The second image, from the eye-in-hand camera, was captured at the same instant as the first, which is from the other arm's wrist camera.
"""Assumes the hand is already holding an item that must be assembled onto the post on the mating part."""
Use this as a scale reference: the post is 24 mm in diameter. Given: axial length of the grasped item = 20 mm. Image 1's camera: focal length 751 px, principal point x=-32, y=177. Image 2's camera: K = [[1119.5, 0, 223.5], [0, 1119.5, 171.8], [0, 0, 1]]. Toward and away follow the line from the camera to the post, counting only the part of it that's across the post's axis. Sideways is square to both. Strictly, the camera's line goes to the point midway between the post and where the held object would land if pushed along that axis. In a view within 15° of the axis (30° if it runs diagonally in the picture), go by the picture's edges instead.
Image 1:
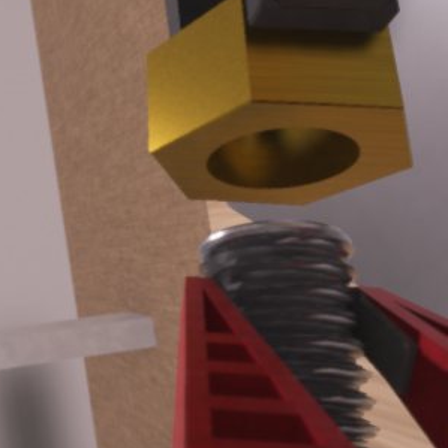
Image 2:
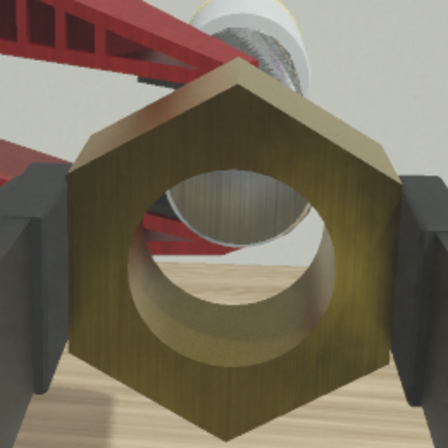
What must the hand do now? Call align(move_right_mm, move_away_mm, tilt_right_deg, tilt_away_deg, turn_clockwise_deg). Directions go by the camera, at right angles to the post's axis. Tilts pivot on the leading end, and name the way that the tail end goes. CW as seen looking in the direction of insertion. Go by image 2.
align(0.9, -2.5, 0, 0, 0)
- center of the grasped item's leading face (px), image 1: x=280, y=160
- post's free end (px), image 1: x=272, y=243
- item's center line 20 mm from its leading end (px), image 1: x=269, y=61
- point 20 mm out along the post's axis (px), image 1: x=261, y=135
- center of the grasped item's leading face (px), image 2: x=233, y=219
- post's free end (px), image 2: x=240, y=174
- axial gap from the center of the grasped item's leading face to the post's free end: 14.8 mm
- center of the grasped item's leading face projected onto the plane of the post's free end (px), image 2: x=234, y=190
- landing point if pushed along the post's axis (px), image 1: x=289, y=242
